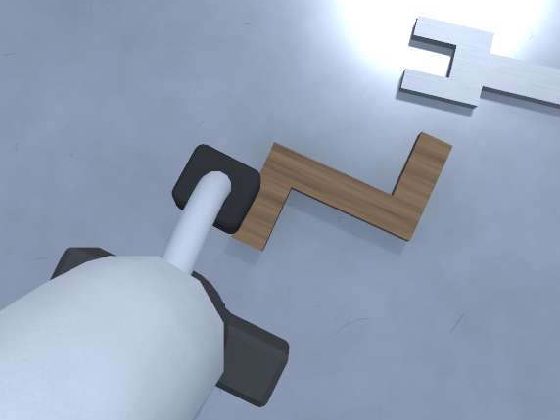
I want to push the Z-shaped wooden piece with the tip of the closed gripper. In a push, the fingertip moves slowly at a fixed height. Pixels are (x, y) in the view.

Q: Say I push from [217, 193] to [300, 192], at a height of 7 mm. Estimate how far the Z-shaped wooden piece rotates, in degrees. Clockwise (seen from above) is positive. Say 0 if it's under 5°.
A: 0

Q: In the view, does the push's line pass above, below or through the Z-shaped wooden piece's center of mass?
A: Through it
